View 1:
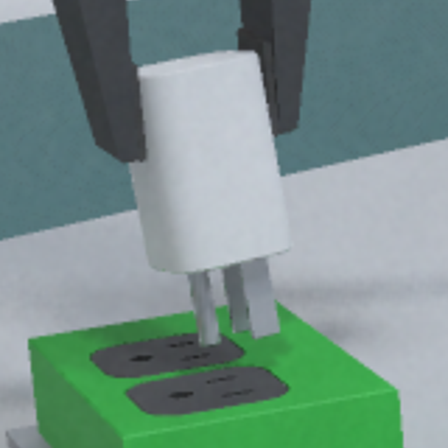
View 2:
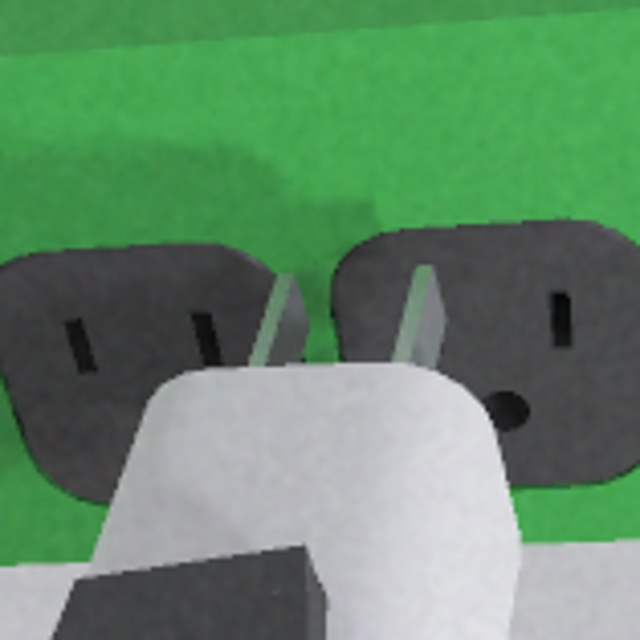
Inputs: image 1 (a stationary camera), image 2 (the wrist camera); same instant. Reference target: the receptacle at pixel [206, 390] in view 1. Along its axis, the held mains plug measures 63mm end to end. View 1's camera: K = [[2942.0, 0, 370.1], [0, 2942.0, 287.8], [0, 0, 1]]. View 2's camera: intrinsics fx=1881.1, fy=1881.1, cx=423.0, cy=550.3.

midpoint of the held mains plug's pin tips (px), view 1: (235, 338)
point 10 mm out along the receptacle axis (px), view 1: (202, 346)
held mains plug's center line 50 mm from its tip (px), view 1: (194, 119)
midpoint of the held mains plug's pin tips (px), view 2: (375, 337)
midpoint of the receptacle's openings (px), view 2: (498, 365)
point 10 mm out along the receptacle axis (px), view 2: (495, 433)
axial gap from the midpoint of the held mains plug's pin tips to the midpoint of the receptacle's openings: 8 mm
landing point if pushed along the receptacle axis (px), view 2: (381, 286)
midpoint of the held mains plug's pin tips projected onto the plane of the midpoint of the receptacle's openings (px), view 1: (238, 371)

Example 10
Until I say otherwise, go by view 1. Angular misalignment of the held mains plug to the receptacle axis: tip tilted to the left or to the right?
right

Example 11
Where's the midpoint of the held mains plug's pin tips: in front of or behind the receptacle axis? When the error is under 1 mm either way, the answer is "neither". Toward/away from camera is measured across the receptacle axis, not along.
behind

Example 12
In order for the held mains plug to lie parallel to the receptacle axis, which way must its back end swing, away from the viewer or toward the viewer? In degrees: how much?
toward, 5°

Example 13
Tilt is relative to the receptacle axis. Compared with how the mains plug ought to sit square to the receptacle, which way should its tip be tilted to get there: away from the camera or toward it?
Away from the camera

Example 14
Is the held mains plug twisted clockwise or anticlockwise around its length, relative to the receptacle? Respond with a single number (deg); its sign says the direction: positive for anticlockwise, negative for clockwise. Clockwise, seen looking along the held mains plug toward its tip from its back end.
5

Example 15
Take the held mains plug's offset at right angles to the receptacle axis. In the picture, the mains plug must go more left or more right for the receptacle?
More left

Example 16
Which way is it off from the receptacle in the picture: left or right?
Right

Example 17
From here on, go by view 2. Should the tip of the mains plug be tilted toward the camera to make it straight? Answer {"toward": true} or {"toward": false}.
{"toward": false}

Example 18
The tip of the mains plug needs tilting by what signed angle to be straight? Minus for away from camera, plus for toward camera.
-4°
